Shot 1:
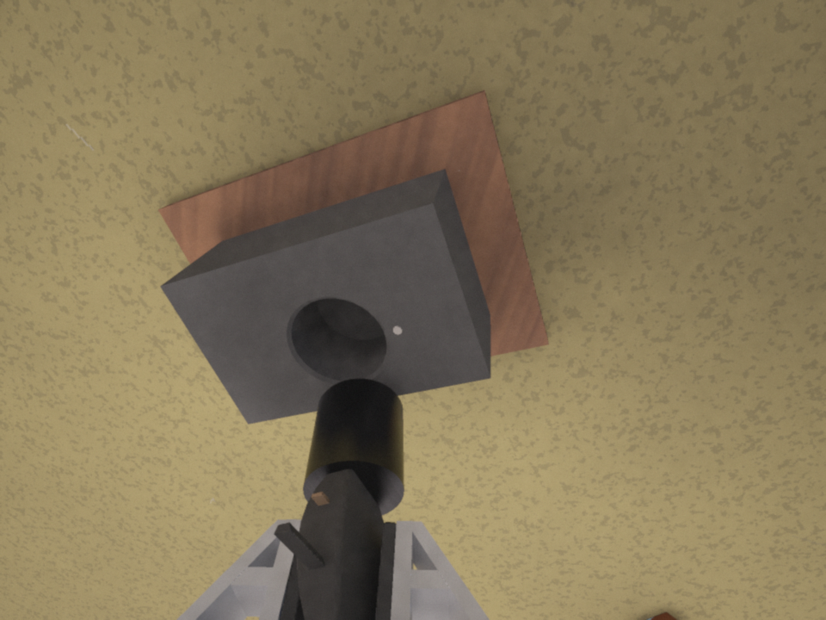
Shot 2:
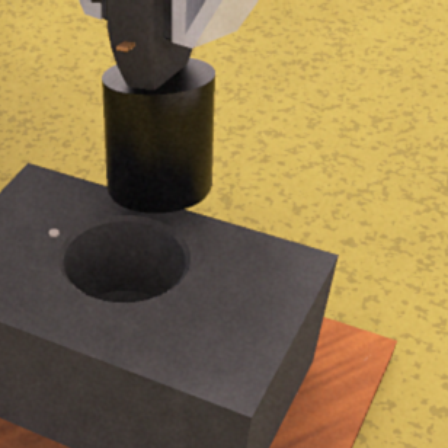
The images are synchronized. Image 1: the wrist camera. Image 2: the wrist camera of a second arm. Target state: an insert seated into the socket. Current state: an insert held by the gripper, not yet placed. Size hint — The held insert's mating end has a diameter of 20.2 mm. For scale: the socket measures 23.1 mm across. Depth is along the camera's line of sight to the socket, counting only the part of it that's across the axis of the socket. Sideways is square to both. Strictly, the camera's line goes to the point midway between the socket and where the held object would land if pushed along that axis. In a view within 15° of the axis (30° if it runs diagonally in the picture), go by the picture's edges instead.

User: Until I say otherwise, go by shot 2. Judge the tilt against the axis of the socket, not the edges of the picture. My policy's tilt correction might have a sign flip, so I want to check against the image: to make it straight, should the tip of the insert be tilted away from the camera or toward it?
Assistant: The tip should be tilted away from the camera.
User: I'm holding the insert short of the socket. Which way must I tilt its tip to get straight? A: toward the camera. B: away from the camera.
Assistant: B
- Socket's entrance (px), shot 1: (337, 343)
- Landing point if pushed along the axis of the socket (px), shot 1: (365, 396)
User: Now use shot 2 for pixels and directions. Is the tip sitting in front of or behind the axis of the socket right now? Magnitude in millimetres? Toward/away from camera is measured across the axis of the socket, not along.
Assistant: 14.7 mm behind
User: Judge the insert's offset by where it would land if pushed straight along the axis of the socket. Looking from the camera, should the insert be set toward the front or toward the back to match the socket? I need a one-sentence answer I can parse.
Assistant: It should be set toward the front.
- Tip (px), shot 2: (159, 190)
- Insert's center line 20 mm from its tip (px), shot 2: (158, 89)
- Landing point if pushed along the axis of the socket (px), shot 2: (158, 207)
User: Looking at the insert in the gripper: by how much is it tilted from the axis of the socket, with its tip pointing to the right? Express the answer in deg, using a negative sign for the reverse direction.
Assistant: 2.4
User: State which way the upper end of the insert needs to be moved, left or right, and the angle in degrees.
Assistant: Right, 2.4 degrees
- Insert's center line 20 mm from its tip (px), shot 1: (354, 480)
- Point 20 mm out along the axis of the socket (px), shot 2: (124, 168)
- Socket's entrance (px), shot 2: (124, 256)
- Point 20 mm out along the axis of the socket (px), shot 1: (309, 399)
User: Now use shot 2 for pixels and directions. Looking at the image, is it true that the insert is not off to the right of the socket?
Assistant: No
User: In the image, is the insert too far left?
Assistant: No
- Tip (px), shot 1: (360, 407)
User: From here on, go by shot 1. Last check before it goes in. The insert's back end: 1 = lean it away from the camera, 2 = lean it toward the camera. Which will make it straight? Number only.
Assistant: 2
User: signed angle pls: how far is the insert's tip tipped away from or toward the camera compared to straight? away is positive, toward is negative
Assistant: -2.3°
